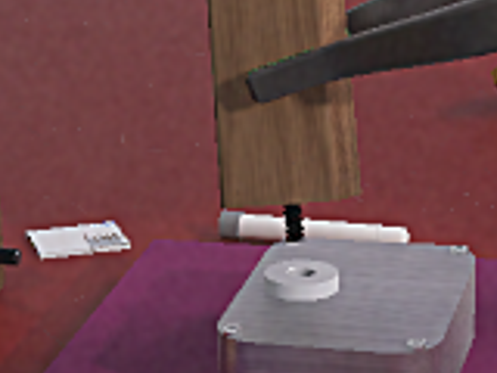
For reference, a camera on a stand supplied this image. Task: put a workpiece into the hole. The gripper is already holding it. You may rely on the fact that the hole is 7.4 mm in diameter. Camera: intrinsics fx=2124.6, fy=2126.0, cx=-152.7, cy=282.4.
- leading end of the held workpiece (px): (295, 241)
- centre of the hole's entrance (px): (301, 272)
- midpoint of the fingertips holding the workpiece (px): (269, 69)
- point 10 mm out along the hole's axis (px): (300, 238)

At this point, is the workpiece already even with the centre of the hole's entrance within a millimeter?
no
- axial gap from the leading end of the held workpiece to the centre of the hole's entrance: 11 mm
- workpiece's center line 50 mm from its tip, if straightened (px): (293, 64)
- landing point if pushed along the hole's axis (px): (295, 278)

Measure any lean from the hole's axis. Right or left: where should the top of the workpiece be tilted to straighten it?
right

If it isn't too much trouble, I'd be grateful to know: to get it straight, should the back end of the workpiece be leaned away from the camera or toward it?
Toward

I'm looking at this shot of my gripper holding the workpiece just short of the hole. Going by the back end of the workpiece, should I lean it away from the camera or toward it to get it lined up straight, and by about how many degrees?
Toward the camera, 16°

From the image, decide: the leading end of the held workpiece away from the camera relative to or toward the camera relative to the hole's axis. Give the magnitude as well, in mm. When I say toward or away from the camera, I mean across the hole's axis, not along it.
Unclear from this view: somewhere between 7 mm toward and 4 mm away. A closer look or another angle would help.
